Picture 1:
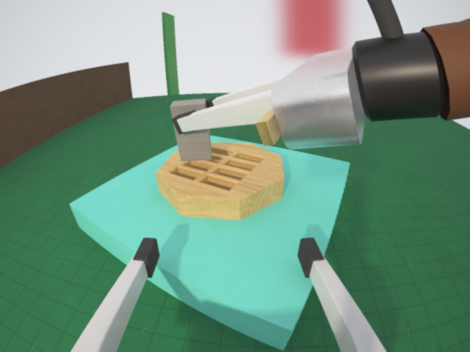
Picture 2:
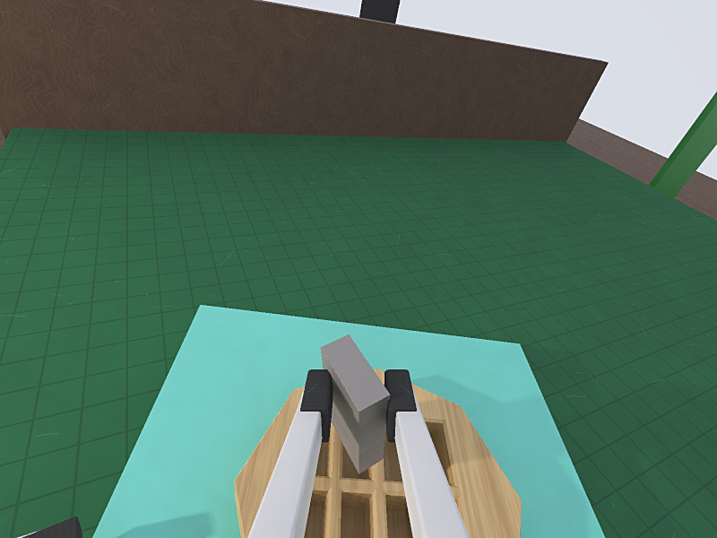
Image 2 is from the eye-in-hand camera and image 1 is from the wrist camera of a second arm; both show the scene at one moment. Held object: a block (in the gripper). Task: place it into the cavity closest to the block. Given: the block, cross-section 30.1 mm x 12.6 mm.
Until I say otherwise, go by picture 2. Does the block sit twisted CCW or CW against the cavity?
It sits twisted 30° CCW.
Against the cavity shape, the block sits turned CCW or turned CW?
CCW
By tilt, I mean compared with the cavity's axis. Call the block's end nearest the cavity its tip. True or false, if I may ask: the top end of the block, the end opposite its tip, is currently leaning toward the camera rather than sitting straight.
True
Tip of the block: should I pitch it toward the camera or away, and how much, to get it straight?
Toward, 8°
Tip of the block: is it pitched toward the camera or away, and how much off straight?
Away, 8°
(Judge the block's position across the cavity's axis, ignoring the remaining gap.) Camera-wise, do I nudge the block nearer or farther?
farther
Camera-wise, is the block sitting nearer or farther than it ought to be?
nearer
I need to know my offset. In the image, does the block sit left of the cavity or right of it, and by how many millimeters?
Left of it, 2.2 mm
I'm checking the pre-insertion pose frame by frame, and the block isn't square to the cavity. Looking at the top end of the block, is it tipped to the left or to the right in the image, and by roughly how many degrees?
To the left, about 8°
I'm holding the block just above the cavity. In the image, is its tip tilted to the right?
Yes
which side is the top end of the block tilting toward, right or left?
left
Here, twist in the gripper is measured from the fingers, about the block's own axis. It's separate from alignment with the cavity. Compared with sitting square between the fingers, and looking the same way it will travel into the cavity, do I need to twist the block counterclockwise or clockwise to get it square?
clockwise
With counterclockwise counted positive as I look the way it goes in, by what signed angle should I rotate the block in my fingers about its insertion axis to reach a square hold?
-30°
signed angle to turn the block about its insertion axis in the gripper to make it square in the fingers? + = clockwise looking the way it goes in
+30°
